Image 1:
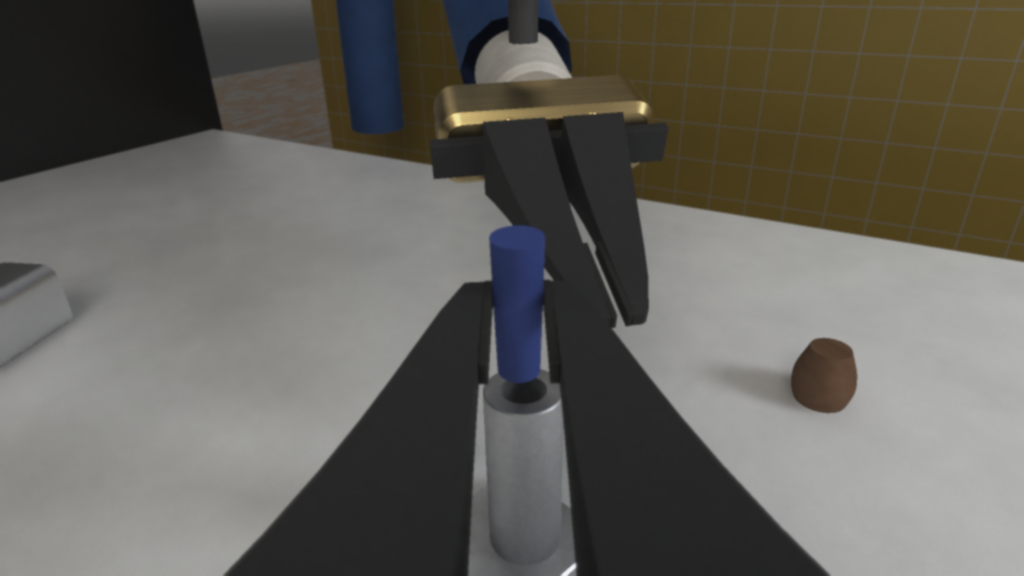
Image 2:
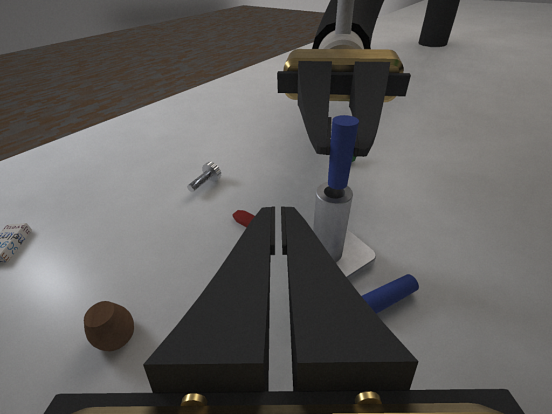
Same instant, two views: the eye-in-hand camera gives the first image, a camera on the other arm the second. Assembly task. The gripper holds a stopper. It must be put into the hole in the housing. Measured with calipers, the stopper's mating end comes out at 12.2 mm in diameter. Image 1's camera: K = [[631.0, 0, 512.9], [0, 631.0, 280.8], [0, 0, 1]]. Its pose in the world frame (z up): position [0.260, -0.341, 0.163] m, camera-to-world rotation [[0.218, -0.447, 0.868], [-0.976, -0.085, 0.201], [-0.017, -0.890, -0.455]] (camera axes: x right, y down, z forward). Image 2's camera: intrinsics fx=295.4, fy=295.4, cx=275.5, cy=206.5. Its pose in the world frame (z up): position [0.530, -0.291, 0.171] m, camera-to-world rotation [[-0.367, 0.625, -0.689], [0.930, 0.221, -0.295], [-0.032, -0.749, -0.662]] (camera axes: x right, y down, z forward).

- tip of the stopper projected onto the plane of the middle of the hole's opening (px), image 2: (336, 192)
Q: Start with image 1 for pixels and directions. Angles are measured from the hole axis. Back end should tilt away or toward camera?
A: away
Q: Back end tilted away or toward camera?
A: toward
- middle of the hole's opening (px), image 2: (334, 191)
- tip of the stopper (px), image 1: (519, 369)
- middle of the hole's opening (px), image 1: (523, 389)
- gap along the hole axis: 6.2 mm
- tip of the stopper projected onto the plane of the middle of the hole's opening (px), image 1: (519, 388)
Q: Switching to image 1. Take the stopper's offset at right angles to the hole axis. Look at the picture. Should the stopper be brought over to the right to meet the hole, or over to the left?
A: right
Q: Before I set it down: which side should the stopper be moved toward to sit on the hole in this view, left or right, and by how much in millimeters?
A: Right, 1.1 millimeters
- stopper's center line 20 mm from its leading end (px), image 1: (518, 303)
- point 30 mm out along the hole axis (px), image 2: (340, 146)
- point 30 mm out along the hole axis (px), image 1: (522, 288)
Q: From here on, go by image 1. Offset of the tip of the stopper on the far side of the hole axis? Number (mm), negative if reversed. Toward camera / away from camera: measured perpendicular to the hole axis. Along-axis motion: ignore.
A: 0.2
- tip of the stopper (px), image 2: (337, 183)
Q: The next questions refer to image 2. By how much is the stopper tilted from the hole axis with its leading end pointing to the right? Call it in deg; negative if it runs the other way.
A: 0
